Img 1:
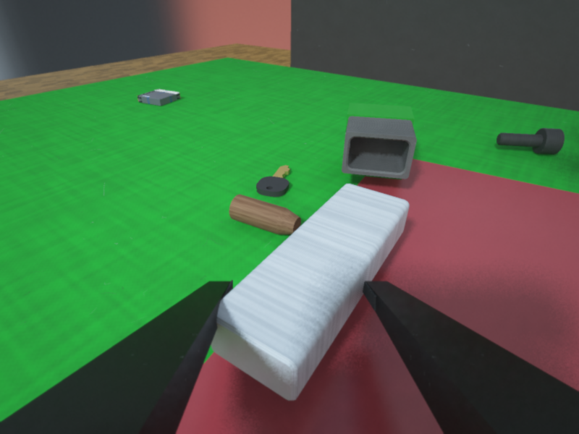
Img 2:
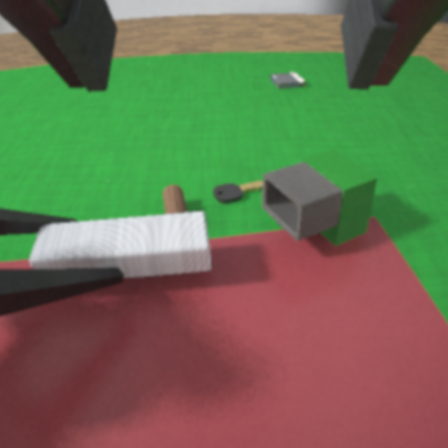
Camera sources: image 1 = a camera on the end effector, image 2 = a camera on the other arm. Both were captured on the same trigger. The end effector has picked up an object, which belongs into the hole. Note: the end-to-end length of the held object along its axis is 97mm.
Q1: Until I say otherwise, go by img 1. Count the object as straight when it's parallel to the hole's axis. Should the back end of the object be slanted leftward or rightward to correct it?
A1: It should be slanted rightward.
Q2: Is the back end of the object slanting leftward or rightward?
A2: It slants leftward.
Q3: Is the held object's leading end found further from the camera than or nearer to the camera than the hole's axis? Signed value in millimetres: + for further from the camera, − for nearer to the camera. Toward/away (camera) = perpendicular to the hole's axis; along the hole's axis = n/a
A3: 6
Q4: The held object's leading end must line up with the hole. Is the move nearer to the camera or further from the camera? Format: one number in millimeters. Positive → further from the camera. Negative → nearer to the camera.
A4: -6
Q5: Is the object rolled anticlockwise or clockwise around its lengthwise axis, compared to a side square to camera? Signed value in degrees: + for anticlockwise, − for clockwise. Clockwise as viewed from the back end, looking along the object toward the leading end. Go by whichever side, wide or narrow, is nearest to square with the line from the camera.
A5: 25
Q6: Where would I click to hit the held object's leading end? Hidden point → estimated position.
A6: (373, 207)
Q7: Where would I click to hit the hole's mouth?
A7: (377, 156)
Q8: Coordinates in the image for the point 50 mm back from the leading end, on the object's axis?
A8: (324, 266)
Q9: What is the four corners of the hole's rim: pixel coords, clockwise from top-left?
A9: (350, 137), (410, 142), (403, 174), (346, 168)
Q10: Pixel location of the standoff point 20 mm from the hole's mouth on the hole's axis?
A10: (377, 171)
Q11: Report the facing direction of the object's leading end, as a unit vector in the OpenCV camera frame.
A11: [0.55, -0.46, 0.70]
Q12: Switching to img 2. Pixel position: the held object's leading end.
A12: (207, 240)
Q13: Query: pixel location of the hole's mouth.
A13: (280, 206)
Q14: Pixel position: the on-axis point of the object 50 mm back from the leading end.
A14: (117, 247)
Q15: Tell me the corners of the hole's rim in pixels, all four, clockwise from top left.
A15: (265, 179), (297, 207), (295, 235), (264, 206)
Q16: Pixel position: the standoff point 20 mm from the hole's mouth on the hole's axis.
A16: (250, 217)
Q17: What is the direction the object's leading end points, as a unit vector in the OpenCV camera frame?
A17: [0.99, -0.08, 0.13]
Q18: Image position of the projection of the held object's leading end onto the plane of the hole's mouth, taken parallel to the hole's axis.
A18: (278, 215)
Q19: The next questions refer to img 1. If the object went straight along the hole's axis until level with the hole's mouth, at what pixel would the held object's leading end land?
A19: (373, 166)
